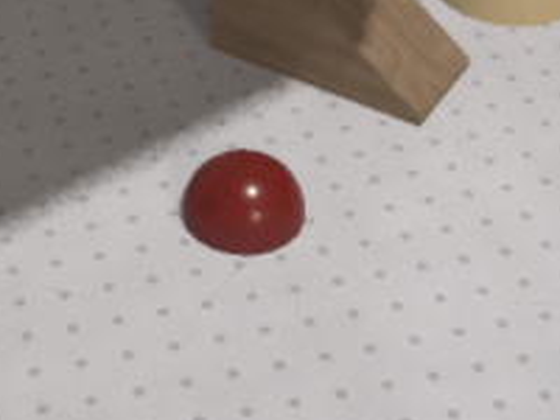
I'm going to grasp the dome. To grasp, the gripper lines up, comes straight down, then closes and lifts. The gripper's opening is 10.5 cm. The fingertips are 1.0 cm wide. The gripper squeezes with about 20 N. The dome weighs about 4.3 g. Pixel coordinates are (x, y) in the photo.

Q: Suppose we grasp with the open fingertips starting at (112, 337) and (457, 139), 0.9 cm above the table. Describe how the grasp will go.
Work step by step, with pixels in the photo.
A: Way in: clear.
Between the pads: nothing. They close 0.3 cm to the side of it.
Answer: The fingers miss it, and close on air.
